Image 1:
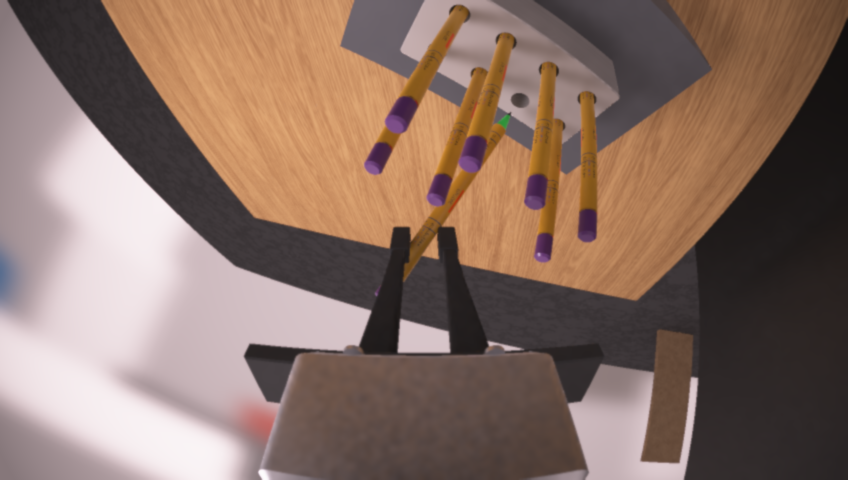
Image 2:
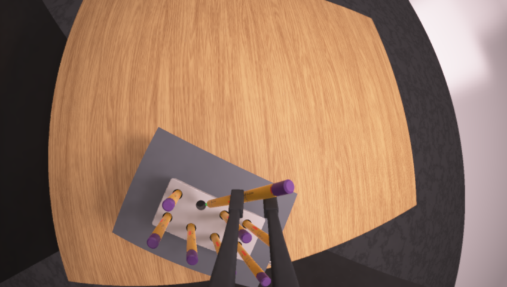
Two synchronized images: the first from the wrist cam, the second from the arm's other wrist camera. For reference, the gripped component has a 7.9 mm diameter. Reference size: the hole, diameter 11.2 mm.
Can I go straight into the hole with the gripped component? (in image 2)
Not yet. Tilt the gripped component's back end 17 deg to the left and 11 deg toward the bottom of the picture, pivoting on its leading end. Move the gripped component 3.8 mm to the left and 1.8 mm toward the bottom of the picture. Then guide it straight in.
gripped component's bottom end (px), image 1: (511, 112)
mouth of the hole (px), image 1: (520, 100)
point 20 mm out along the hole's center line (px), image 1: (516, 121)
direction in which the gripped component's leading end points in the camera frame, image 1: [0.55, -0.80, 0.22]
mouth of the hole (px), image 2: (201, 205)
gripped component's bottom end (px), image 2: (205, 204)
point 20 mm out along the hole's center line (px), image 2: (202, 207)
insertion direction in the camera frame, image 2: [-0.29, 0.16, 0.94]
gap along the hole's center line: 10.8 mm
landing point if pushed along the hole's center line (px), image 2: (204, 203)
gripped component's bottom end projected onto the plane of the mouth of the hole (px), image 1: (513, 101)

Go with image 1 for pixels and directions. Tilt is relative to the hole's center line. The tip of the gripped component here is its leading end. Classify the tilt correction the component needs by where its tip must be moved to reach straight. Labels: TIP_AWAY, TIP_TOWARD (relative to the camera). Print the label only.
TIP_AWAY

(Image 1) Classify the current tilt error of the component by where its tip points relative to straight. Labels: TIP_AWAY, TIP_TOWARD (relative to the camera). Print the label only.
TIP_TOWARD
